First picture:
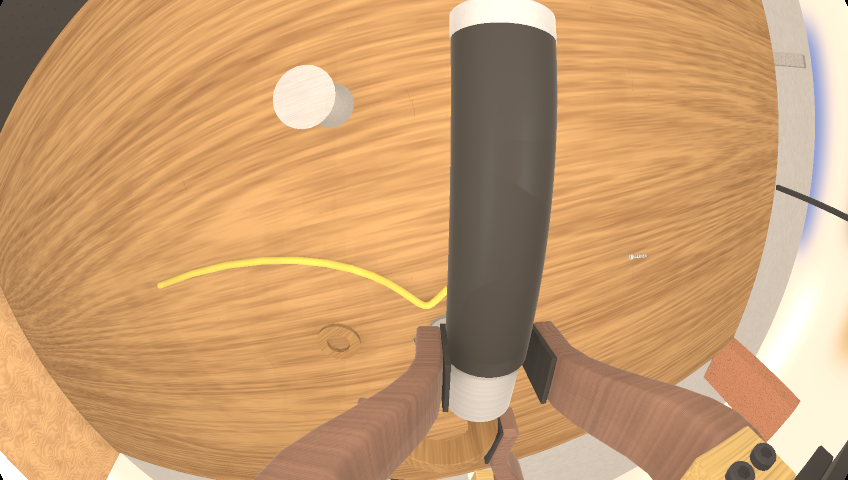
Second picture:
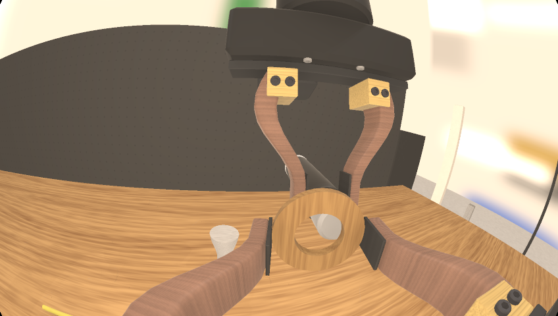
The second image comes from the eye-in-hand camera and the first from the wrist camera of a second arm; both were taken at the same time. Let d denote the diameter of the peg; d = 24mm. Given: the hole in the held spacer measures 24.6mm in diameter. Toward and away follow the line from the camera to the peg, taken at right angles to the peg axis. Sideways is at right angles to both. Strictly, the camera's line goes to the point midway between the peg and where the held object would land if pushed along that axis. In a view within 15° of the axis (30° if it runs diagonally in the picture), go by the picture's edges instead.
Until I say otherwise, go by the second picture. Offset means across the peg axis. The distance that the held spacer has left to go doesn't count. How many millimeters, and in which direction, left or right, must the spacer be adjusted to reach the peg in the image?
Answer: 10.9 mm, right

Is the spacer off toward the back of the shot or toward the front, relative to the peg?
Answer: Toward the front

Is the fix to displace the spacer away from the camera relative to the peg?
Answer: Yes

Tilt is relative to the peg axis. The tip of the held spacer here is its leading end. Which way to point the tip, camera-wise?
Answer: Toward the camera.

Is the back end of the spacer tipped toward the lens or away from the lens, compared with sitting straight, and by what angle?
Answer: Toward the lens, 5°

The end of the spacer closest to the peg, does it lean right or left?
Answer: It leans right.

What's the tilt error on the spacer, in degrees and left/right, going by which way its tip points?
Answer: 5° right

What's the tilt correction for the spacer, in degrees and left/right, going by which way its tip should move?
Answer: 5° left
